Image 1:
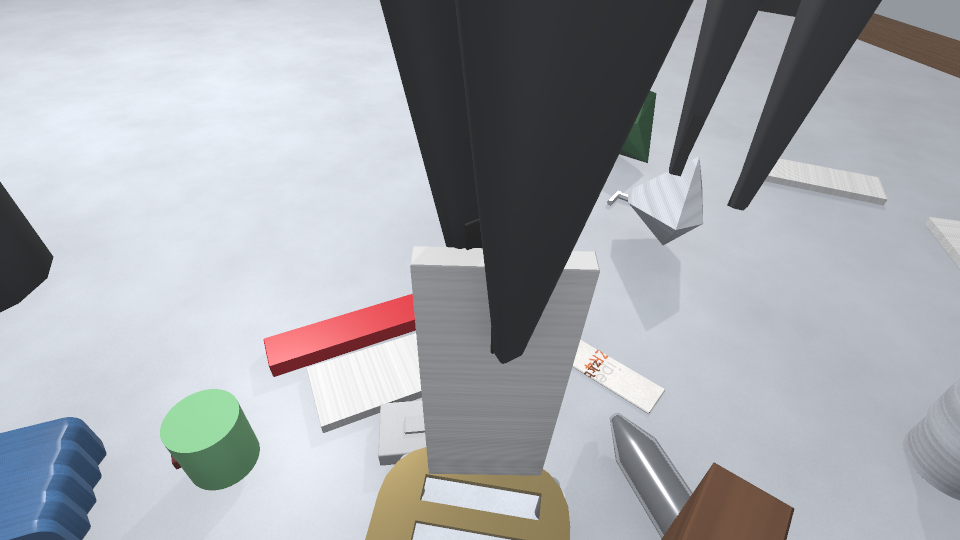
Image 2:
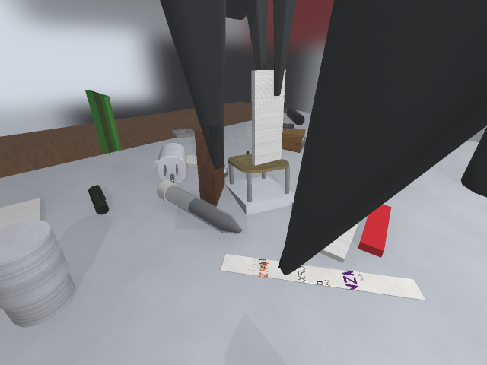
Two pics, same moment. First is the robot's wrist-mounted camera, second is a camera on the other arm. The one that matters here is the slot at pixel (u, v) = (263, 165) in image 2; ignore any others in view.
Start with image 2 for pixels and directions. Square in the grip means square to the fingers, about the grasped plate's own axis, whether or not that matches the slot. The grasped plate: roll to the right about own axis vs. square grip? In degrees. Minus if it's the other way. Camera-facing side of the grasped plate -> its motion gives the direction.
-29
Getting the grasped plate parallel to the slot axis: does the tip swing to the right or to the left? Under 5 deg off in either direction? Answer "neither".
neither
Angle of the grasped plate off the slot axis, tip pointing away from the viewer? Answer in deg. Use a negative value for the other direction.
6
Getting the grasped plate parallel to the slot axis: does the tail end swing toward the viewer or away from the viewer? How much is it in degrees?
away, 6 deg
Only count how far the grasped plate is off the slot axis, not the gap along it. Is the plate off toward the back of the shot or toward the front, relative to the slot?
Toward the front
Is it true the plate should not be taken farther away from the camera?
No
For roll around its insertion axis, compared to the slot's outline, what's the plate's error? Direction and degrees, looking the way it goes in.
Counterclockwise 9°
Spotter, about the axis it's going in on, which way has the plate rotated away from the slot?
Counterclockwise
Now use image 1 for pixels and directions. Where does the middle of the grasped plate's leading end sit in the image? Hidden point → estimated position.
(484, 466)
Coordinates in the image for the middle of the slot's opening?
(480, 496)
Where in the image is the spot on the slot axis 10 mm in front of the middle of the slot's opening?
(480, 485)
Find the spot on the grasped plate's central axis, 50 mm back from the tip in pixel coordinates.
(494, 363)
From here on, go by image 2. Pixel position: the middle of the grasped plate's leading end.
(266, 161)
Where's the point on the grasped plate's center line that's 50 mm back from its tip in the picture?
(268, 108)
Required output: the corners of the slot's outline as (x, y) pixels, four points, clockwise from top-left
(247, 166), (276, 162), (280, 163), (250, 168)
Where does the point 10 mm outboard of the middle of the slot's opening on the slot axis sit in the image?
(263, 155)
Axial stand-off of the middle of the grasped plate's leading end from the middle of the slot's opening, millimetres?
5.1 mm
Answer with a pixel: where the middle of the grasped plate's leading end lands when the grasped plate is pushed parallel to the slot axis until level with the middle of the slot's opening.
(266, 166)
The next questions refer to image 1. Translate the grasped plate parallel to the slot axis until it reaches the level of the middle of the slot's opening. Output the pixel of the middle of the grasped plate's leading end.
(484, 472)
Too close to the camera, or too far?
Too far.
